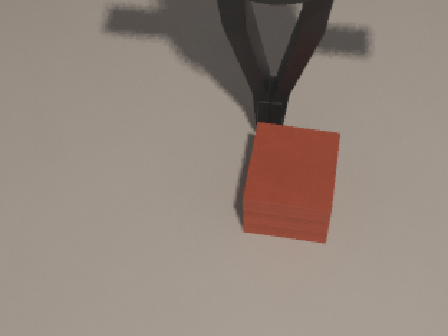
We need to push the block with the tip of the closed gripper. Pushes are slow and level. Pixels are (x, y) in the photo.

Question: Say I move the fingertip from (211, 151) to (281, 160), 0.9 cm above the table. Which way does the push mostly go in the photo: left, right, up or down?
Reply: right

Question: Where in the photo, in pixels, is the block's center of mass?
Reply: (291, 182)

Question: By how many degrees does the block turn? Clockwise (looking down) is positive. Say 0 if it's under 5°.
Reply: 26
